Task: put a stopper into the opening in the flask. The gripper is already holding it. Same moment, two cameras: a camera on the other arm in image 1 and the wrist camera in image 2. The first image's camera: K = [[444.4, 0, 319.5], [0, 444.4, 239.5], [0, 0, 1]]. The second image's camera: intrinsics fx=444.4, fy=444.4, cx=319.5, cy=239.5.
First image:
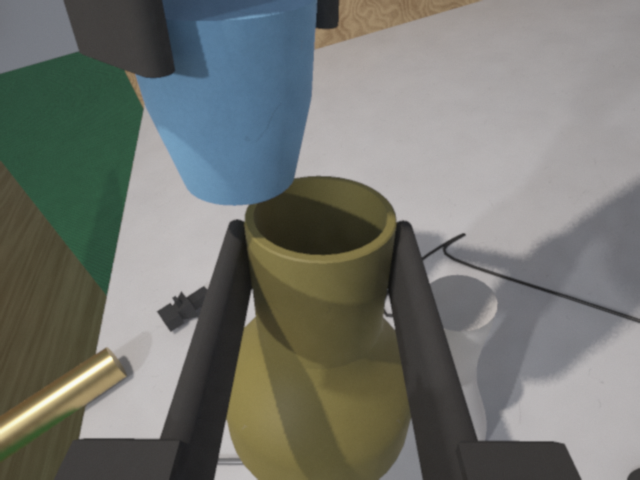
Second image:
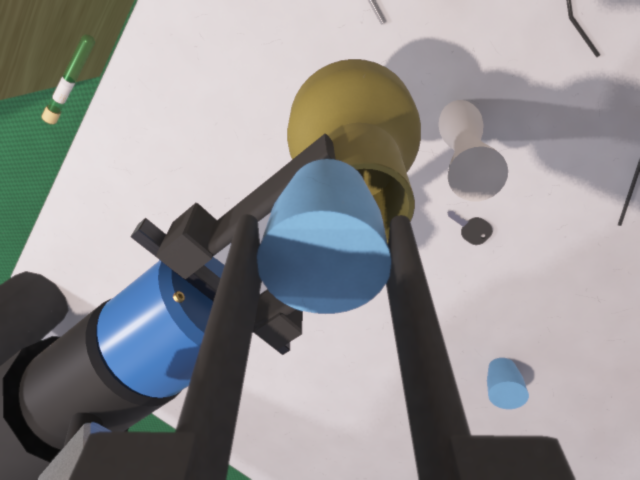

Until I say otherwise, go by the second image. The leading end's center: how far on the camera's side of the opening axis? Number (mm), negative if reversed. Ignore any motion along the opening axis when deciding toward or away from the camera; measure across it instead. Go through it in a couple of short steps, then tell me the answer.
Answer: The second image: leading end at (327, 194), opening at (363, 209)
The first image: leading end at (240, 173), opening at (320, 212)
Let g be the gap along the axis, d the offset away from the second image's camera, and s the offset to the right in the second image
s ≈ -11.9 mm
In the second image it looks -6.8 mm out along the axis: 0.53 g + 0.85 d + 0.06 s = -6.8
In the first image it looks 9.0 mm out along the axis: 0.83 g - 0.31 d + 0.47 s = 9.0
Solving: g = 12.1 mm, d = -14.7 mm
Final answer: 14.7
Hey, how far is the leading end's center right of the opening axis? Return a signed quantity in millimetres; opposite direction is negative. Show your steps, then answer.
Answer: Leading end at (327, 194), opening at (363, 209)
Gap along the axis ≈ 12.1 mm
Pushed straight in, it lands at (327, 177)
Its miss has a component of 32.8 px left
Scale that way ≈ 2.76 px/mm
Offset = 32.8 / 2.76 = 11.9 mm
Final answer: -11.9
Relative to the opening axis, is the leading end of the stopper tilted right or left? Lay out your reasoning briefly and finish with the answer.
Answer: Leading end at (327, 194)
30 mm back along its center line: (324, 250)
If it were straight, that would be at (328, 247)
The difference has a component of 4.0 px left
At about 3.59 px/mm, that's 4.0 / 3.59 = 1.1 mm
Its rear end leans asin(1.1 / 30) = 2° that way, so its leading end points right
Final answer: Right
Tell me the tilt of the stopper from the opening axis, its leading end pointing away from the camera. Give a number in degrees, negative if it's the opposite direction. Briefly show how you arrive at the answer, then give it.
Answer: If it were straight, the stopper would be seen about 29° from end-on
It's seen about 31° from end-on
Its rear end leans 31 - 29 = 2° away from the camera, so its leading end points towards the camera
Final answer: -2
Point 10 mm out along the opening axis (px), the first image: (320, 178)
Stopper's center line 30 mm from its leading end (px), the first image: (223, 37)
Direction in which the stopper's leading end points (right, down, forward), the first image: [-0.01, 0.76, 0.65]
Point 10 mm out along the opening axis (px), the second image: (365, 224)
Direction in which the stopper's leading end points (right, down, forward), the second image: [0.05, -0.60, 0.80]
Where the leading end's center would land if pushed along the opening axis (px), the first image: (245, 215)
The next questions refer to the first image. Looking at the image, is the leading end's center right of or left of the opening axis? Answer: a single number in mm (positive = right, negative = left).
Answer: -18.9
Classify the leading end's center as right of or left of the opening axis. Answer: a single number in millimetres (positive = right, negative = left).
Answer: -18.9
